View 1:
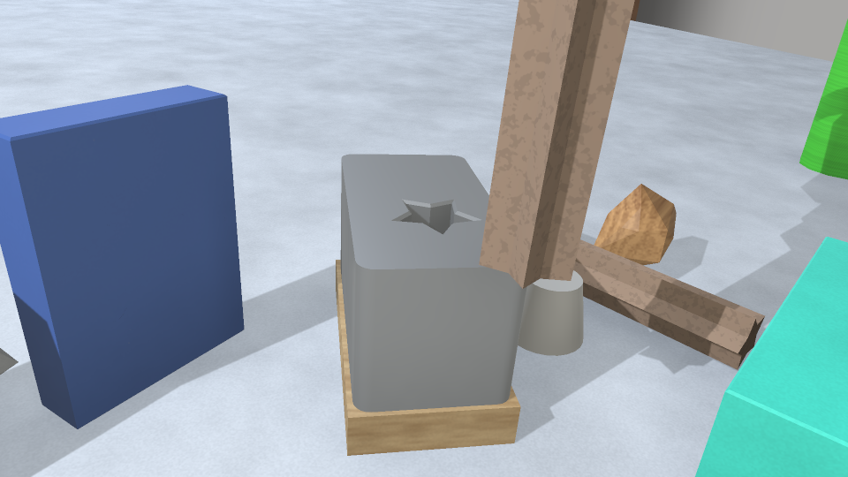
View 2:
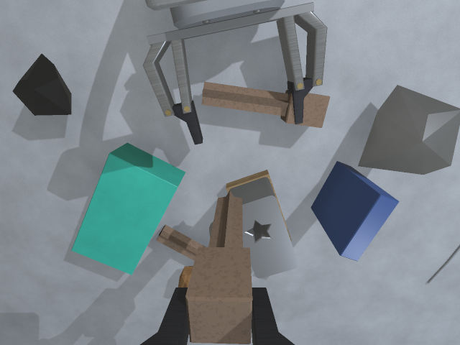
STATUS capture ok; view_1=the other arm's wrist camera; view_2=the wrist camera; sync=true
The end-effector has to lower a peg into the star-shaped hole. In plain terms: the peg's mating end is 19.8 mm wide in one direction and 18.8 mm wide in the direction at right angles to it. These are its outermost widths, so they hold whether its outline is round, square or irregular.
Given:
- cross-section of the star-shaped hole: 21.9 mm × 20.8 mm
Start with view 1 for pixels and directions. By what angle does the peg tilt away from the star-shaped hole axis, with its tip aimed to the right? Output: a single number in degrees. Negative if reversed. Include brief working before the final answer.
Tip at (525, 266)
50 mm back along its center line: (570, 28)
If it were straight, that would be at (562, 27)
The difference has a component of 7.8 px to the right
At about 5.49 px/mm, that's 7.8 / 5.49 = 1.4 mm
Its back end leans asin(1.4 / 50) = 2° that way, so its tip points to the left
So: -2
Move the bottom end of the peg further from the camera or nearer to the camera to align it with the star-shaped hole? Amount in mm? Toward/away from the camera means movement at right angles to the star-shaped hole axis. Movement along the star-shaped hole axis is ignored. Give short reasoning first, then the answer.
View 1: tip at (525, 266), star-shaped hole at (434, 214)
View 2: tip at (230, 201), star-shaped hole at (259, 231)
Let g be the gap along the axis, d the offset away from view 1's camera, and s the offset to the right in view 1
s ≈ 23.3 mm
In view 1 it looks -9.8 mm out along the axis: 0.92 g + 0.4 d - 0.03 s = -9.8
In view 2 it looks -27.1 mm out along the axis: 0.57 g + 0.82 d - 0.09 s = -27.1
Solving: g = 4.8 mm, d = -33.8 mm
So: 33.8 mm further
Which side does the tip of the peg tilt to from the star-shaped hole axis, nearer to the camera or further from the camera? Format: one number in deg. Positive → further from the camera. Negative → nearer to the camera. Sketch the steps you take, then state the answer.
Tip at (525, 266)
50 mm back along its center line: (570, 28)
If it were straight, that would be at (562, 27)
The difference has a component of 0.2 px further from the camera
At about 0.81 px/mm, that's 0.2 / 0.81 = 0.2 mm
Its back end leans asin(0.2 / 50) = 0° that way
So: 0
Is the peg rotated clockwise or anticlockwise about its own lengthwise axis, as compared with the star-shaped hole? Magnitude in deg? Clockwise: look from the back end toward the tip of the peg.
20° clockwise
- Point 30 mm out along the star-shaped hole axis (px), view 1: (443, 105)
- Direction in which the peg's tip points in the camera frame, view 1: [-0.10, 0.89, 0.44]
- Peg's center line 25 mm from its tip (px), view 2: (228, 218)
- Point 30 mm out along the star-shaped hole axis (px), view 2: (263, 254)
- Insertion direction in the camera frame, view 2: [0.00, -0.36, 0.93]
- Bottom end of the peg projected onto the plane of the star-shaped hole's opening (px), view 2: (230, 198)
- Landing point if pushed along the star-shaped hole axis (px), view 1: (522, 285)
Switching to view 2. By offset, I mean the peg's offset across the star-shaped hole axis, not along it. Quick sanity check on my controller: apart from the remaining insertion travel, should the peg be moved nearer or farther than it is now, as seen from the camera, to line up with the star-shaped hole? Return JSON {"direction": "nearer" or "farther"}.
{"direction": "farther"}
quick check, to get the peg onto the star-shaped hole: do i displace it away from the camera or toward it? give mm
away from the camera, 34.6 mm
